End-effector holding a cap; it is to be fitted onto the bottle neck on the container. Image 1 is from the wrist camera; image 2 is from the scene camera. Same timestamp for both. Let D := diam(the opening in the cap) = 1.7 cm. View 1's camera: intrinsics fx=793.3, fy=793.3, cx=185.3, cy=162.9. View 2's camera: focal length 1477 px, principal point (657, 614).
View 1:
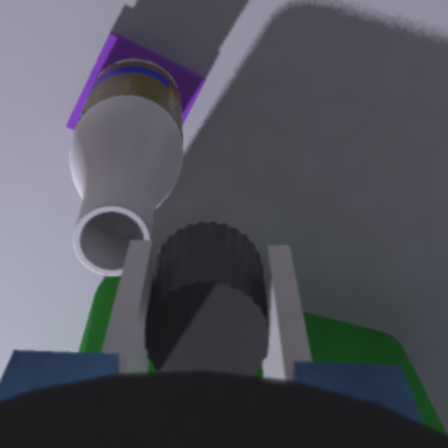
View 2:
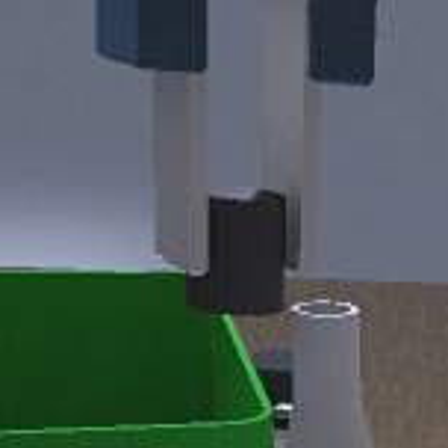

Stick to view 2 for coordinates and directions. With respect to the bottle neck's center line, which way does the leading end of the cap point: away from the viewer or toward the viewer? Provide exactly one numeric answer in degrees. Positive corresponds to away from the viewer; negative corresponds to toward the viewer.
-1
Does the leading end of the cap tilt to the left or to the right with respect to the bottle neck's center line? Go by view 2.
Left
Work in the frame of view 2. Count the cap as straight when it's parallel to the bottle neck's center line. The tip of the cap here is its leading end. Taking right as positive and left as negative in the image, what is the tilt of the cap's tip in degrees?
-3°
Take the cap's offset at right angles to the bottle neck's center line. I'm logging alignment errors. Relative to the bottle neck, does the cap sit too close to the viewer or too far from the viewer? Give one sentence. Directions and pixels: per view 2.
It sits too close to the viewer.
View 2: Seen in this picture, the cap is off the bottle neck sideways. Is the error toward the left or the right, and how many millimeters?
Toward the left, 20 mm
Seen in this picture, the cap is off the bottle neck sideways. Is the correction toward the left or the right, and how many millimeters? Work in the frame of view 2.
Toward the right, 20 mm
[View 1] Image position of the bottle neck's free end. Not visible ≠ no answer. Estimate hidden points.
(112, 241)
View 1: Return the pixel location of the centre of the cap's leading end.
(208, 271)
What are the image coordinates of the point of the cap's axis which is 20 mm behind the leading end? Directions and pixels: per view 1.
(207, 323)
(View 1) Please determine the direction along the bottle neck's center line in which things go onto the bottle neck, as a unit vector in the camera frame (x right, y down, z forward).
[-0.02, -0.32, 0.95]
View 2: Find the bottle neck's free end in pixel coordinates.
(325, 308)
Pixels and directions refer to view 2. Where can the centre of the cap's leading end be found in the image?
(235, 305)
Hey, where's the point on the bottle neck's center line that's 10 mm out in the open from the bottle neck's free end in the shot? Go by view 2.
(324, 265)
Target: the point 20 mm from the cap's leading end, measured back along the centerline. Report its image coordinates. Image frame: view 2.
(236, 215)
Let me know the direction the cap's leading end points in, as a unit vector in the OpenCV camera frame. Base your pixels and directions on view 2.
[-0.11, 0.92, 0.37]
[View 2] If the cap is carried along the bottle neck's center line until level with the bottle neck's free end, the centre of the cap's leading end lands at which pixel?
(236, 309)
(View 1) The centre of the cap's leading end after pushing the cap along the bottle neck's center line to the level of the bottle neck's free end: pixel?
(208, 269)
